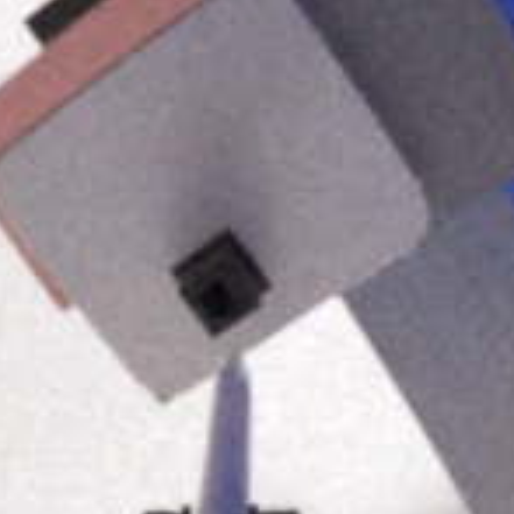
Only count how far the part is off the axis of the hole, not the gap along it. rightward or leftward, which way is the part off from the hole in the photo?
rightward

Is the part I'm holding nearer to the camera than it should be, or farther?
It's farther than it should be.

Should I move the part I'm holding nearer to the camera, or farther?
I should move it nearer.

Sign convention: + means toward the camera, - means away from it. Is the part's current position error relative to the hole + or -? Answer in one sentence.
The error is -.

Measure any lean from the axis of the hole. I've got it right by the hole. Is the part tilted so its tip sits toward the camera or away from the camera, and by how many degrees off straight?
Tip toward the camera, 2°

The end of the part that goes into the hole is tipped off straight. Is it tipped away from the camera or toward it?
toward

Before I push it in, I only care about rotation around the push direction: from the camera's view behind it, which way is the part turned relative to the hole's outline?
Clockwise

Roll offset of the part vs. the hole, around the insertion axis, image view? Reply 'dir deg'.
cw 11

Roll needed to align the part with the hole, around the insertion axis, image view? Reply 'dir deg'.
ccw 11

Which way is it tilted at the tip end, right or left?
right

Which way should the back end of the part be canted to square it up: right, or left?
It should be canted right.

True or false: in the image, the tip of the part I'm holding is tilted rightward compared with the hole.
True
